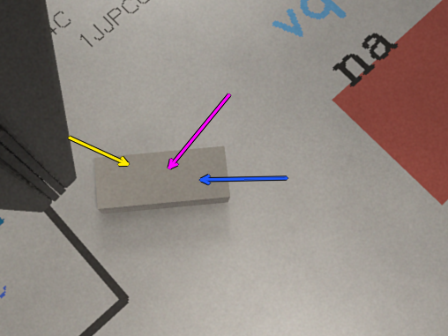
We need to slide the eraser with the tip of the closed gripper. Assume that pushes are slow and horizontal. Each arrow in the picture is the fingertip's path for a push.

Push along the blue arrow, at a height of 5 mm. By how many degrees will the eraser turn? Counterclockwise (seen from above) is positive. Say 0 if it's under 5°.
0
